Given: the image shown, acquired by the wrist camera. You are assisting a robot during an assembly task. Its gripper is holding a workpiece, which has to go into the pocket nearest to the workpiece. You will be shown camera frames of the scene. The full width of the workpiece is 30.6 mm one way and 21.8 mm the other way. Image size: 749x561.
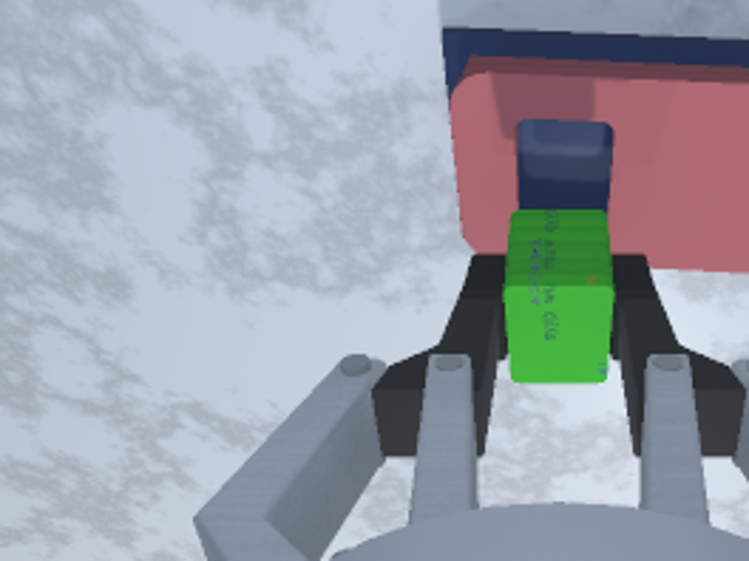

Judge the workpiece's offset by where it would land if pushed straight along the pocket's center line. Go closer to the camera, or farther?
Closer.
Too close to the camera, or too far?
Too far.
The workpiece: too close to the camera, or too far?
Too far
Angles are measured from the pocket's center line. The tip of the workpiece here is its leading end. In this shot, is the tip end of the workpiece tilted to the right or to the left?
It's tilted to the left.
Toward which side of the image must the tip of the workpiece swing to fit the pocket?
Right
